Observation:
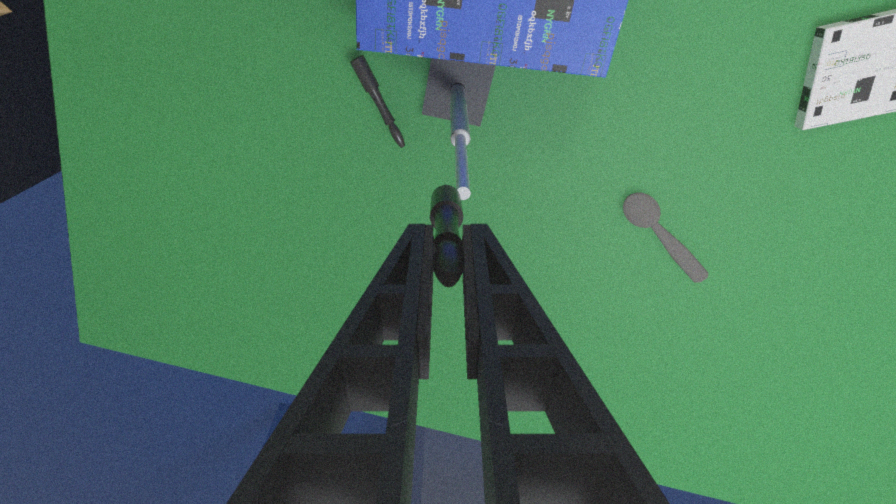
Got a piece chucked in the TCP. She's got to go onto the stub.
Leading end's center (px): [445, 199]
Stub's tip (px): [463, 193]
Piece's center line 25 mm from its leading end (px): [446, 218]
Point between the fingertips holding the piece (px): [448, 242]
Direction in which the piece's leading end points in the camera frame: [-0.01, -0.38, 0.93]
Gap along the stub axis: 11 mm
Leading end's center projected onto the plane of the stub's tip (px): [446, 186]
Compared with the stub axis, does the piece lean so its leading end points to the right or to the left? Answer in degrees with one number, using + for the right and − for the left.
-1
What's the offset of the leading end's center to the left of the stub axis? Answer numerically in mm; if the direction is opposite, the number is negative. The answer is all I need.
7
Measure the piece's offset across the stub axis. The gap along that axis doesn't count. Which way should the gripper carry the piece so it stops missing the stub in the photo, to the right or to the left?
It should carry it to the right.
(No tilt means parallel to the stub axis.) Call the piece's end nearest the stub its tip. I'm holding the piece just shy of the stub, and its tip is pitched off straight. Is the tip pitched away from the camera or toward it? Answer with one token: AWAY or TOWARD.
AWAY
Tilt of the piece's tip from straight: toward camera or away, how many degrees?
Away, 12°
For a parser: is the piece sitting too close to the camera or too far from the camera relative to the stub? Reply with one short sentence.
It is too close to the camera.
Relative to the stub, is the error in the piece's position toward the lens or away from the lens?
Toward the lens
